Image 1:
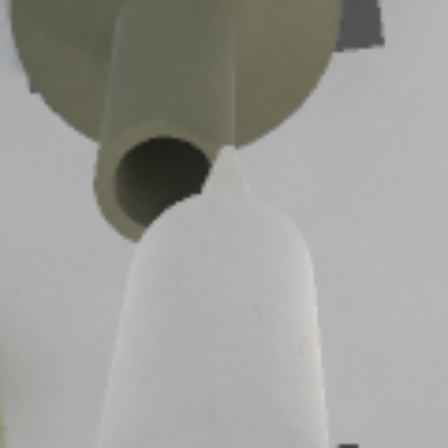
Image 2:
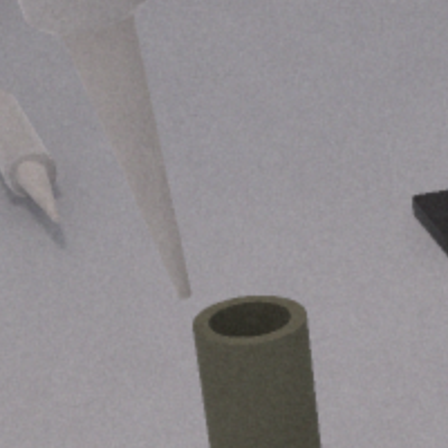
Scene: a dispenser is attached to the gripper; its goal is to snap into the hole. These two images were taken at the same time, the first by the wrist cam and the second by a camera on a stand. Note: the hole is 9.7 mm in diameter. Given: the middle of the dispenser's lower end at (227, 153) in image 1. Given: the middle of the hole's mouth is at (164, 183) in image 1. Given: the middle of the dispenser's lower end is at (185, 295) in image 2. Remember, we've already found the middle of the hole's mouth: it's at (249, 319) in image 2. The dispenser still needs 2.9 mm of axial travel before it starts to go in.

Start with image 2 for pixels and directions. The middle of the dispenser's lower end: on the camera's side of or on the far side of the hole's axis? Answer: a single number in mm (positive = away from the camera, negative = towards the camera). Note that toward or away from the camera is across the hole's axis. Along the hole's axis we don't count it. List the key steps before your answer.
Image 2: tip at (185, 295), hole at (249, 319)
Image 1: tip at (227, 153), hole at (164, 183)
Let g be the gap along the axis, d the offset away from image 2's camera, and s the offset to the right in image 2
s ≈ -7.1 mm
In image 2 it looks 3.6 mm out along the axis: 0.91 g + 0.42 d + 0.01 s = 3.6
In image 1 it looks 5.7 mm across the axis (right is positive): 0.85 d - 0.53 s = 5.7
Solving: g = 3.0 mm, d = 2.3 mm
Answer: 2.3

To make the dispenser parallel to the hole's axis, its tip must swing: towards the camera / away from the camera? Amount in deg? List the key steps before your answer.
If it were straight, the dispenser would be seen about 66° from end-on
It's seen about 60° from end-on
Its rear end leans 66 - 60 = 6° towards the camera, so its tip points away from the camera
Answer: towards, 6°

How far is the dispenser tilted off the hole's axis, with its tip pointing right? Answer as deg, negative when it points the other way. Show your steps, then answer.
Tip at (185, 295)
30 mm back along its center line: (109, 60)
If it were straight, that would be at (148, 41)
The difference has a component of 41.0 px left
At about 9.45 px/mm, that's 41.0 / 9.45 = 4.3 mm
Its rear end leans asin(4.3 / 30) = 8° that way, so its tip points right
Answer: 8

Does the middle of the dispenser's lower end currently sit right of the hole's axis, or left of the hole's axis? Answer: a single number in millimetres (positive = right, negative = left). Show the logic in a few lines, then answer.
Tip at (185, 295), hole at (249, 319)
Gap along the axis ≈ 2.9 mm
Pushed straight in, it lands at (188, 318)
Its miss has a component of 60.8 px left
Scale that way ≈ 8.62 px/mm
Offset = 60.8 / 8.62 = 7.1 mm
Answer: -7.1
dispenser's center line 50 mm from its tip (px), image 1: (218, 344)
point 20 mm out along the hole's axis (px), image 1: (157, 290)
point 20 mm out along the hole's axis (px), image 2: (229, 155)
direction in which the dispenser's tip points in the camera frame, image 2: [0.17, 0.76, 0.62]
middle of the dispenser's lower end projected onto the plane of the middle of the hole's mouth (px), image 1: (228, 140)
